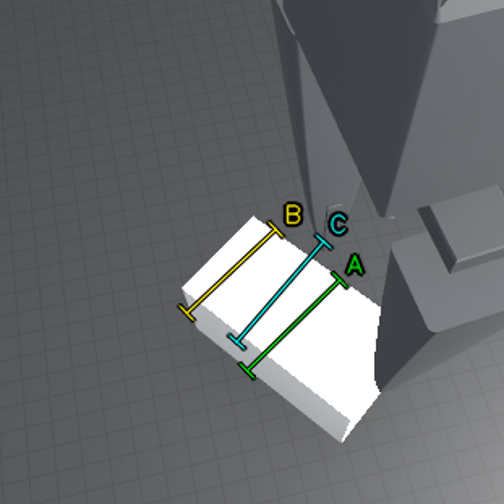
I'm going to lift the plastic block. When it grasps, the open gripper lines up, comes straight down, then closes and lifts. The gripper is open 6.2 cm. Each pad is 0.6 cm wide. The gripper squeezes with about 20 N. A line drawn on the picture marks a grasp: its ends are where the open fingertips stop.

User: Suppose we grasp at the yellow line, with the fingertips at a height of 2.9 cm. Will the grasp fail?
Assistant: No
